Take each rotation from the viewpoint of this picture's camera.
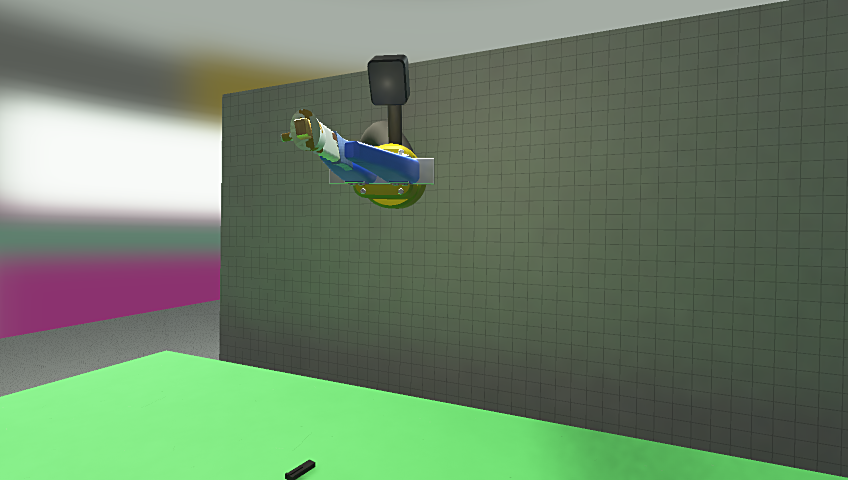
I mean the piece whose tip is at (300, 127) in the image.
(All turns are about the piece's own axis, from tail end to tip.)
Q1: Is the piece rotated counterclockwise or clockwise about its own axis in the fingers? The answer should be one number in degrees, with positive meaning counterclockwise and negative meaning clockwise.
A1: 9.7

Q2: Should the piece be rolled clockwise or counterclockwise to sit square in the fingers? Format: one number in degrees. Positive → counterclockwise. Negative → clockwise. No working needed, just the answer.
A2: -9.7
